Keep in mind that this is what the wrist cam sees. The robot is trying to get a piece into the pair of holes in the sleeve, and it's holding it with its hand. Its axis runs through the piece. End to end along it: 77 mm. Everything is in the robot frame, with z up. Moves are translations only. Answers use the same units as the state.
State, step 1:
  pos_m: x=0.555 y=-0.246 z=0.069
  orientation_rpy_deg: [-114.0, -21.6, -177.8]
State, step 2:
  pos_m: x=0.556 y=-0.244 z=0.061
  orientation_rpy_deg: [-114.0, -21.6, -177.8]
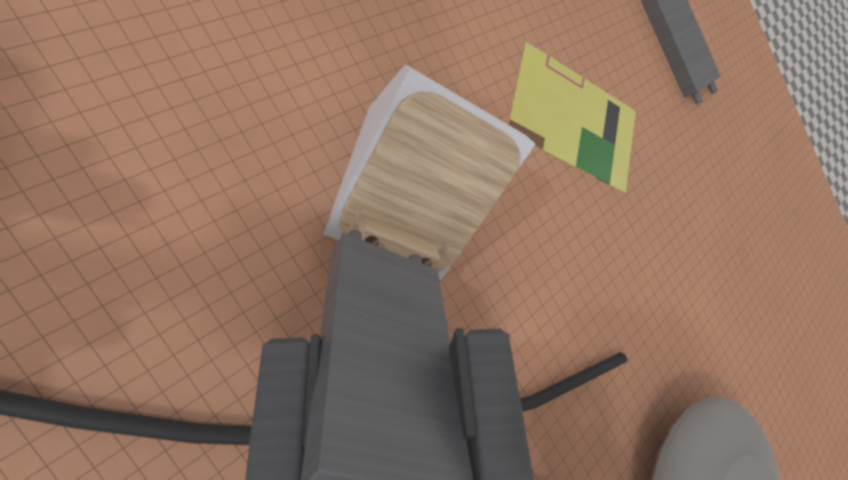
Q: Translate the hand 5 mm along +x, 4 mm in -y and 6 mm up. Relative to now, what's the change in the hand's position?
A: x=0.005 y=-0.004 z=0.006
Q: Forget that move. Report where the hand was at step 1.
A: x=0.555 y=-0.246 z=0.069
